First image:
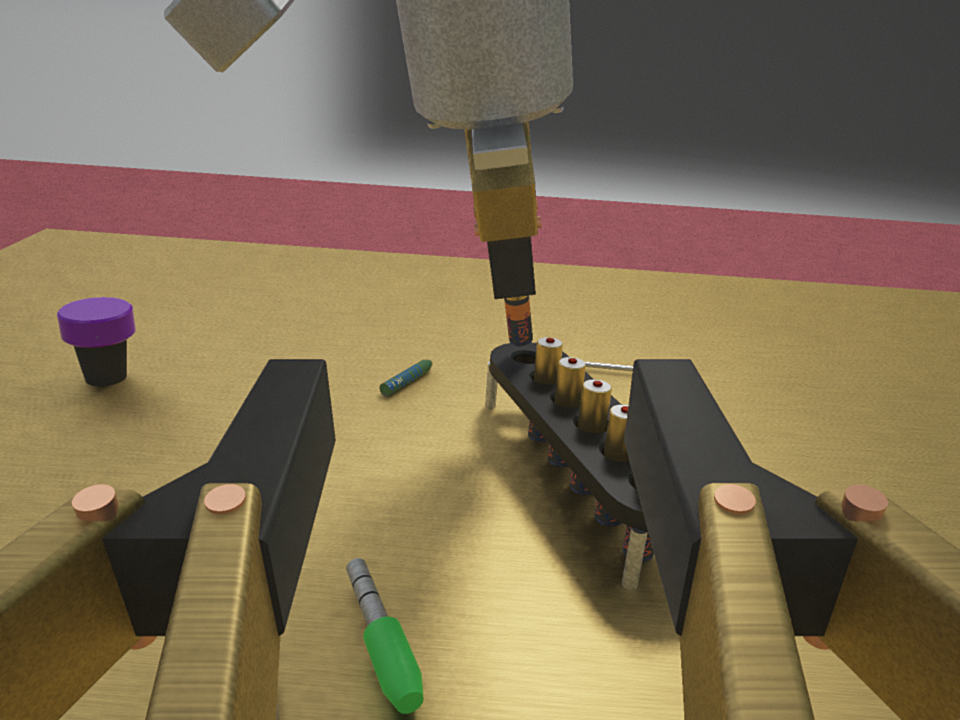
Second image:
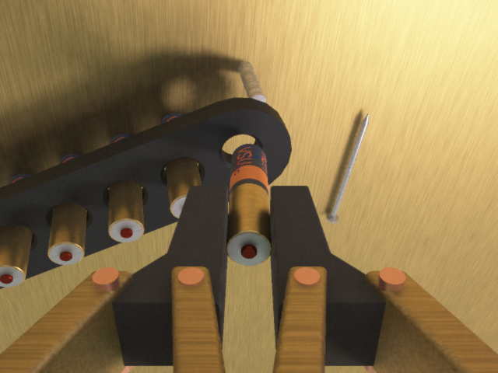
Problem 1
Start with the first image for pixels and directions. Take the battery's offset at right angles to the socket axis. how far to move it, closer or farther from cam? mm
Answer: closer, 0.7 mm
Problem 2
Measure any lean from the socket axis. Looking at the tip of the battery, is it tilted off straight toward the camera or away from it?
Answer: Away
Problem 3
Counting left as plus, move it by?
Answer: -3.2 mm
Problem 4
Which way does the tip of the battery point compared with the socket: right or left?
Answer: Right
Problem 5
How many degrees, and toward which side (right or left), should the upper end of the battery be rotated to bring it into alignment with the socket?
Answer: 9° to the right
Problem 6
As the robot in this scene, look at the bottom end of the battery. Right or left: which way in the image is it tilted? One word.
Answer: right
